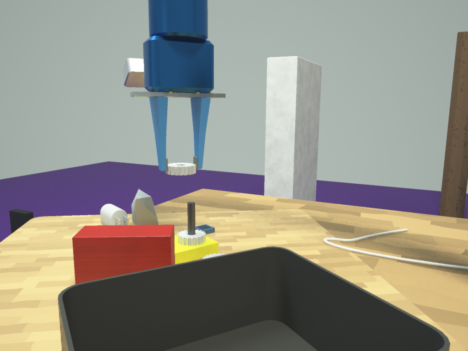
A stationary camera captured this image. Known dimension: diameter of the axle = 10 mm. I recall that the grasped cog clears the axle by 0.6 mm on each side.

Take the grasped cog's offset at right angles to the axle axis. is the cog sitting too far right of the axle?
no
